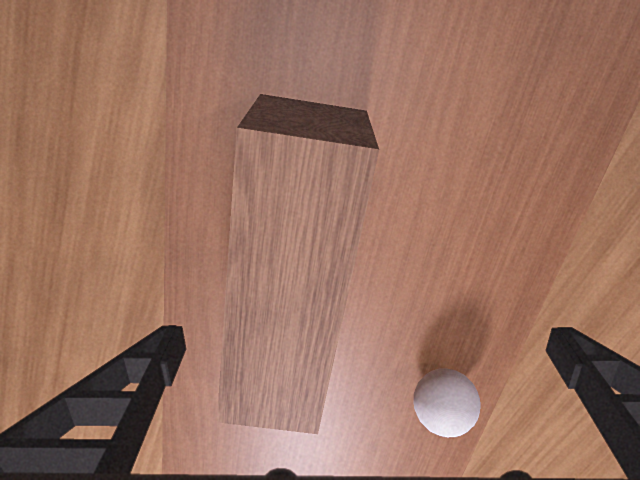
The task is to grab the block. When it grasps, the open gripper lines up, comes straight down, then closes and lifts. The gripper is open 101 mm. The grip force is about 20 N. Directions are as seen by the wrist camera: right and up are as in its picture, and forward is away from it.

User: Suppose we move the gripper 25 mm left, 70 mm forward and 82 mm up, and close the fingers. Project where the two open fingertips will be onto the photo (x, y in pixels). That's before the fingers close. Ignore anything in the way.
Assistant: [172, 113] and [408, 111]

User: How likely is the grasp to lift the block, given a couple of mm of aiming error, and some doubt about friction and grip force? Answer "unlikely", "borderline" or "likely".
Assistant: borderline
